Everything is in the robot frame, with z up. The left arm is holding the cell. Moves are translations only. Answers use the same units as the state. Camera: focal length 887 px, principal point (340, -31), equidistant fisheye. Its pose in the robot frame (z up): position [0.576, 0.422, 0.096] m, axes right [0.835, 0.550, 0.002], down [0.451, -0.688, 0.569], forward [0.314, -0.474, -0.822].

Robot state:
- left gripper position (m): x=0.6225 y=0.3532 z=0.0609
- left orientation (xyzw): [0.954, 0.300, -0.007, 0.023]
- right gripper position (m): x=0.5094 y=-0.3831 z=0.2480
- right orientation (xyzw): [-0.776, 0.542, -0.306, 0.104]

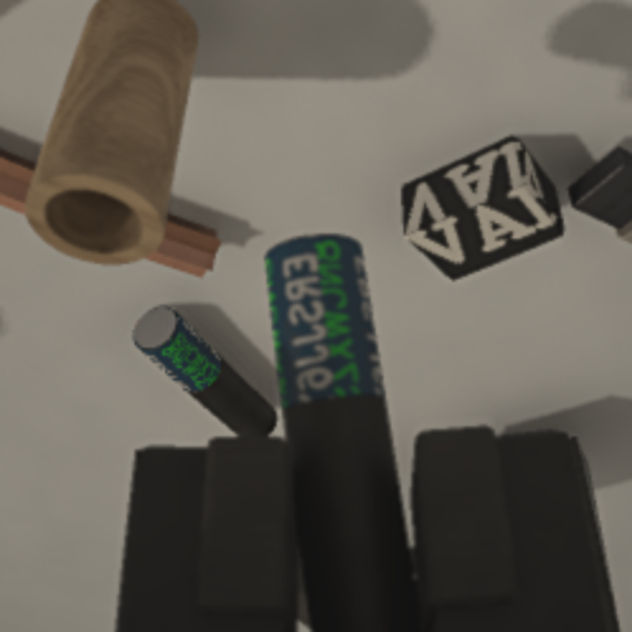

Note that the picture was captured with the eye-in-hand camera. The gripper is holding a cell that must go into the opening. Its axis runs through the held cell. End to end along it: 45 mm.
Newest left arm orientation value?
[0.954, 0.300, -0.007, 0.023]
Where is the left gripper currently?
x=0.6225 y=0.3532 z=0.0609
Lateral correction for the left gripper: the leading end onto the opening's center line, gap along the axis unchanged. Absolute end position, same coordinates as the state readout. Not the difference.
x=0.6021 y=0.3387 z=0.0609
